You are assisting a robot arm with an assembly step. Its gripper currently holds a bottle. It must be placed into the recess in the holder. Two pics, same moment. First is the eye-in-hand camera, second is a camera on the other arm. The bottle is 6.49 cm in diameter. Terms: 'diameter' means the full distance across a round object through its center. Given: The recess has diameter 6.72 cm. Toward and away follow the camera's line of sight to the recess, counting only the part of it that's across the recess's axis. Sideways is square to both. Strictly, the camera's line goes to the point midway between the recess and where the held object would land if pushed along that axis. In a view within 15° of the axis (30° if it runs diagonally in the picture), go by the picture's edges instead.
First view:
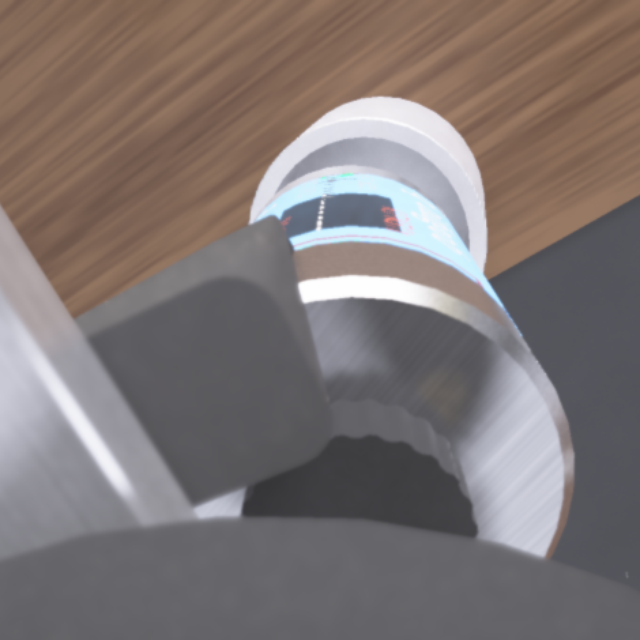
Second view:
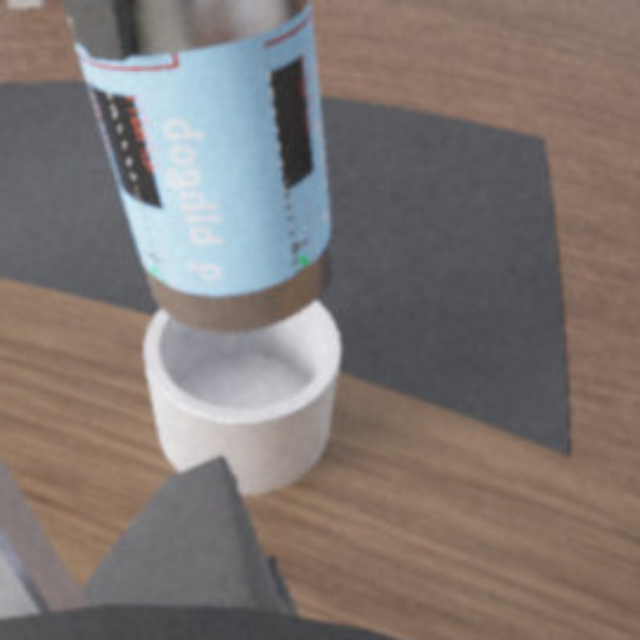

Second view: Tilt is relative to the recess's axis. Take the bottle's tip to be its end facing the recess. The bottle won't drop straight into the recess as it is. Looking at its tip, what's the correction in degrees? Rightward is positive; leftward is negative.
-7°
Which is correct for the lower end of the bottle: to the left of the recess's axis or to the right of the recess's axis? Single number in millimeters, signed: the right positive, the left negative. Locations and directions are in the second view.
0.5
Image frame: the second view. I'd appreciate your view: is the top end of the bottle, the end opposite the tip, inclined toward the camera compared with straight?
No
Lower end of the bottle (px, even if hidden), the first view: (351, 286)
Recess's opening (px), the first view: (365, 248)
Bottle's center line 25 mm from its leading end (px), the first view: (351, 310)
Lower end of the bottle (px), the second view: (242, 274)
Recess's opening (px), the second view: (242, 342)
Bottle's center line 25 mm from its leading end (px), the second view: (231, 219)
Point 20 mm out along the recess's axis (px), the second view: (241, 308)
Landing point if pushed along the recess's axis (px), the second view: (243, 341)
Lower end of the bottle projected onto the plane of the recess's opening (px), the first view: (365, 250)
